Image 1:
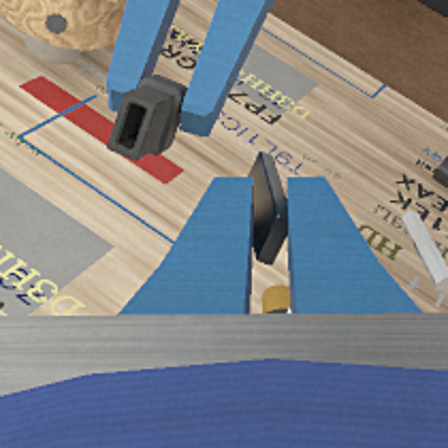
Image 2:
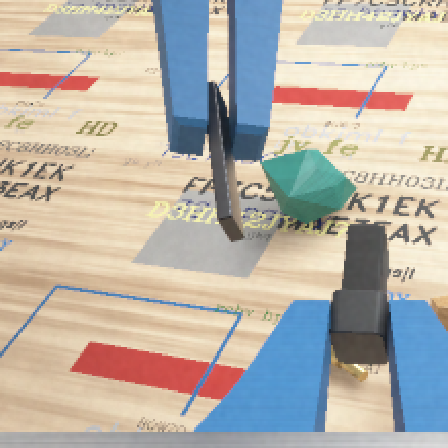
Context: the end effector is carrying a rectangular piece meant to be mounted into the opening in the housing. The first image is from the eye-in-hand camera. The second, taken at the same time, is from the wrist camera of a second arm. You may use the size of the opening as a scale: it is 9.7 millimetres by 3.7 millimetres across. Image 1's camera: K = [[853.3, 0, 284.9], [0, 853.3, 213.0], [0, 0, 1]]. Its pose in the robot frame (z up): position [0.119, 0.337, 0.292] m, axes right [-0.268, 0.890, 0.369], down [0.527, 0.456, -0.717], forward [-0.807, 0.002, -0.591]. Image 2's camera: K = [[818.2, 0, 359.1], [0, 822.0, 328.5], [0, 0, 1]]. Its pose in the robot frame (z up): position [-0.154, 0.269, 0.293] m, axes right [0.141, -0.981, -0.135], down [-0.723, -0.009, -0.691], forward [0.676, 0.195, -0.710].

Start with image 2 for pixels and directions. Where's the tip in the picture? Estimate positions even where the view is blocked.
[231, 230]
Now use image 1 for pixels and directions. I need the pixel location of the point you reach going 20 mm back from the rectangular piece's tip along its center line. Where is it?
[266, 206]
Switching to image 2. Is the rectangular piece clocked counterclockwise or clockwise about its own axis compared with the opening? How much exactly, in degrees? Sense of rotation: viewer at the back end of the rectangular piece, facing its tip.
4° clockwise
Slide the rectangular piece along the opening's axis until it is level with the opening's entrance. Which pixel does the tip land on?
[231, 232]
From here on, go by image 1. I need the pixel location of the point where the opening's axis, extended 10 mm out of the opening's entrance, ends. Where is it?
[116, 134]
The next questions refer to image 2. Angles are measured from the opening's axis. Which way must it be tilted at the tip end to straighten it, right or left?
left
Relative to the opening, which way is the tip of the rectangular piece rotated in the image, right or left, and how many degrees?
Right, 14 degrees
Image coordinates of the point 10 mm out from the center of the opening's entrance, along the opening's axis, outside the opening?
[373, 198]
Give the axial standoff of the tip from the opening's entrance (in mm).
0.5
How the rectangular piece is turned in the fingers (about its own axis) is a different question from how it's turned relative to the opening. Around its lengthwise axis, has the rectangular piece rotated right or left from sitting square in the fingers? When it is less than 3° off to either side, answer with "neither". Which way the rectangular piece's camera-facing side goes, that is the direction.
left
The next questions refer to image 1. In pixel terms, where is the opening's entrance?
[131, 126]
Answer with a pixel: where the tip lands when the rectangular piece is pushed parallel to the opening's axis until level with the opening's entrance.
[257, 171]
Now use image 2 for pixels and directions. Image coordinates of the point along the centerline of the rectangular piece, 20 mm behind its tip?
[221, 153]
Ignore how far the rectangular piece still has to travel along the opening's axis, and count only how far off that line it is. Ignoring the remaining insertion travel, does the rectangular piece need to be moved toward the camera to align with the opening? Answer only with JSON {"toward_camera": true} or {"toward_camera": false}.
{"toward_camera": true}
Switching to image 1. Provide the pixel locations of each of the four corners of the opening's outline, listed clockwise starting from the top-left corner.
[130, 102], [146, 109], [131, 150], [116, 144]
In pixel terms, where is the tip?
[257, 172]
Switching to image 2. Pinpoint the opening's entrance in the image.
[369, 240]
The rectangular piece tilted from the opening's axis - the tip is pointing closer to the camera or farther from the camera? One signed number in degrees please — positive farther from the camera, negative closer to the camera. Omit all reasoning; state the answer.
-5
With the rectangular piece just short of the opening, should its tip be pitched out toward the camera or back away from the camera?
Back away from the camera
